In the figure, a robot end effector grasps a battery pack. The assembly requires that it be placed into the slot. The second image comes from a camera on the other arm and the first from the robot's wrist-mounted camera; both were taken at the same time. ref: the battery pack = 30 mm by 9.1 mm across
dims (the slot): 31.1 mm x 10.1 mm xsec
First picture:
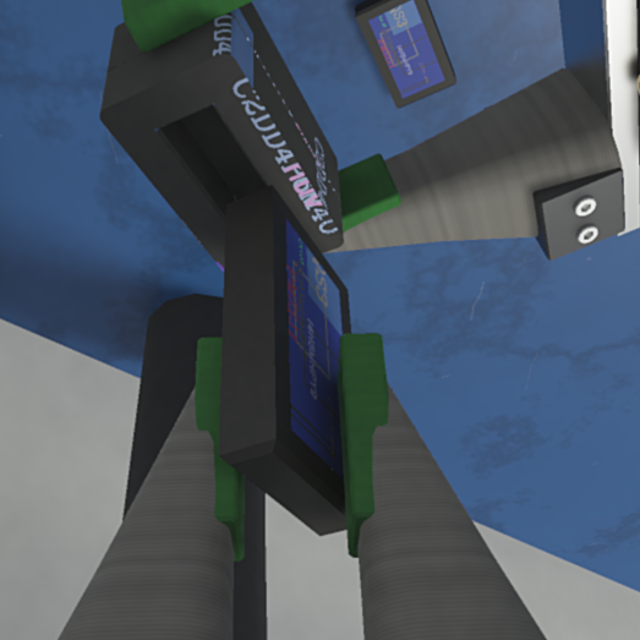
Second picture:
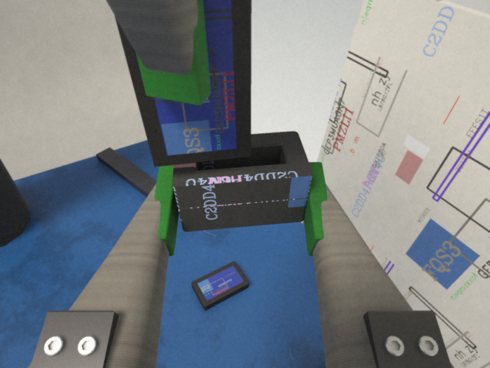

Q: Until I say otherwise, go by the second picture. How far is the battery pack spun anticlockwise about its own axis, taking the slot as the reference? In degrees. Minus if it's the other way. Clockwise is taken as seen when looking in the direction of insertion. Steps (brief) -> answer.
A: Across its leading end, its midline runs from (159, 159) to (245, 150)
Matched to the slot, that would run from (159, 158) to (245, 152)
So it's rolled about 2° anticlockwise
=> 2
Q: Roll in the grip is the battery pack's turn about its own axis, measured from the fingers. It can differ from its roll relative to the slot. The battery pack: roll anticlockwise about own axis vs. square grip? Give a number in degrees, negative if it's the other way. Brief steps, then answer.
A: Across its leading end, its midline runs from (159, 159) to (245, 150)
Square in the fingers, that would run from (164, 146) to (243, 164)
So it's rolled about 27° anticlockwise
=> 27
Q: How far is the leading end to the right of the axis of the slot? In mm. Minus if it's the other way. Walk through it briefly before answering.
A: Leading end at (202, 155), slot at (240, 156)
Gap along the axis ≈ 6.2 mm
Pushed straight in, it lands at (204, 169)
Its miss has a component of 36.3 px to the left
Scale that way ≈ 2.92 px/mm
Offset = 36.3 / 2.92 = 12.4 mm
=> -12.4
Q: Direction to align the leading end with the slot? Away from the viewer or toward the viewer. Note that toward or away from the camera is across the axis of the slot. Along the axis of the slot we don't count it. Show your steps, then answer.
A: The second picture: leading end at (202, 155), slot at (240, 156)
The first picture: leading end at (290, 245), slot at (232, 185)
Let g be the gap along the axis, d the offset away from the second picture's camera, and s the offset to the right in the second picture
s ≈ -12.4 mm
In the second picture it looks 0.7 mm out along the axis: 0.77 g + 0.64 d + 0.04 s = 0.7
In the first picture it looks 11.0 mm across the axis (right is positive): -0.87 d - 0.5 s = 11.0
Solving: g = 6.1 mm, d = -5.5 mm
=> away
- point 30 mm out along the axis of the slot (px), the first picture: (228, 315)
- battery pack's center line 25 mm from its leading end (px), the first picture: (294, 353)
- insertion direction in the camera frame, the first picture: [-0.03, -0.84, 0.55]
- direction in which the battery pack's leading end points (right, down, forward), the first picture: [-0.03, -0.84, 0.55]
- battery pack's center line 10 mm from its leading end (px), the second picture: (199, 129)
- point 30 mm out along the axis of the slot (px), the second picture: (238, 75)
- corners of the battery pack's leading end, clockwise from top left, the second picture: (160, 153), (243, 144), (246, 157), (159, 166)
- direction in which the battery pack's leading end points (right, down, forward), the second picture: [0.02, 0.71, 0.70]
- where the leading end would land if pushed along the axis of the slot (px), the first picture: (290, 221)
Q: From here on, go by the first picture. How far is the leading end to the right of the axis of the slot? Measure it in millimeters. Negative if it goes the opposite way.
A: 10.6
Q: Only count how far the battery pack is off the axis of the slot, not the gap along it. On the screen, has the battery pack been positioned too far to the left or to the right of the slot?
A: It has been positioned too far to the right.
